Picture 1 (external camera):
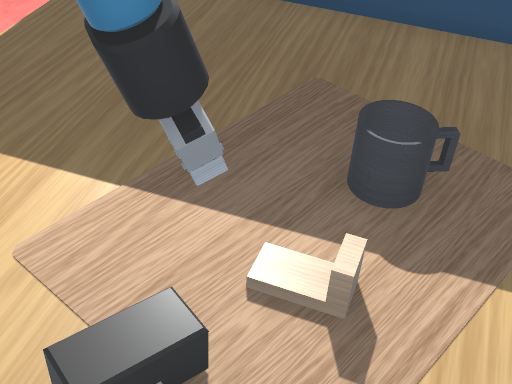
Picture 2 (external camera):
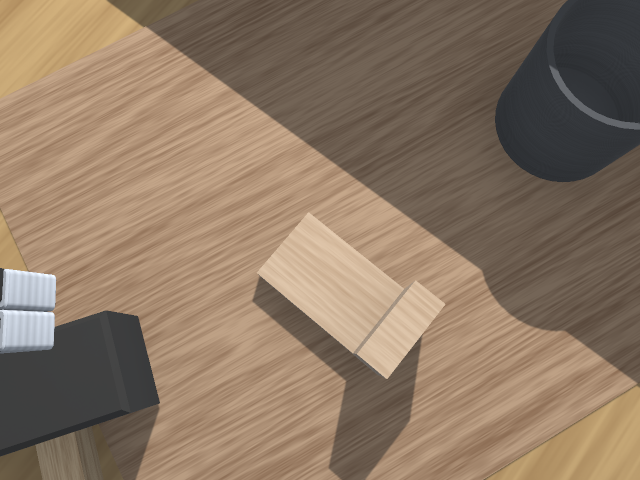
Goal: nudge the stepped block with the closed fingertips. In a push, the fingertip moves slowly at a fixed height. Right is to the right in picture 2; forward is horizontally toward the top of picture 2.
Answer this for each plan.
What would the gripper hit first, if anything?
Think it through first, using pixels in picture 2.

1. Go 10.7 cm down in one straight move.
Path of the gripper's tip: [25, 314] to [146, 328]
Height above the table: 17.3 cm to 6.6 cm
Nothing is in the way.
Answer: Nothing
